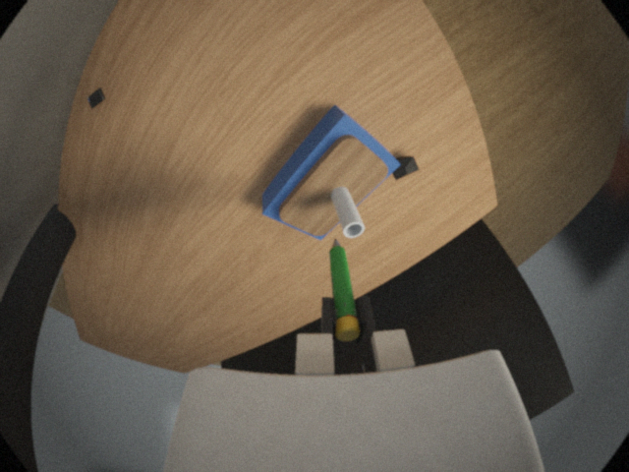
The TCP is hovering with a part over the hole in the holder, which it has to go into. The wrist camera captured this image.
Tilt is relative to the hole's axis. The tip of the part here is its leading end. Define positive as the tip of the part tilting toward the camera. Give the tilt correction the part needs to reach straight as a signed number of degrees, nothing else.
16.8
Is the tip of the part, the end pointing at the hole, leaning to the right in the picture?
Yes
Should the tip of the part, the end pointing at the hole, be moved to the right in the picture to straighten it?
No
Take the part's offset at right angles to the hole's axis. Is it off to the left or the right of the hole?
left
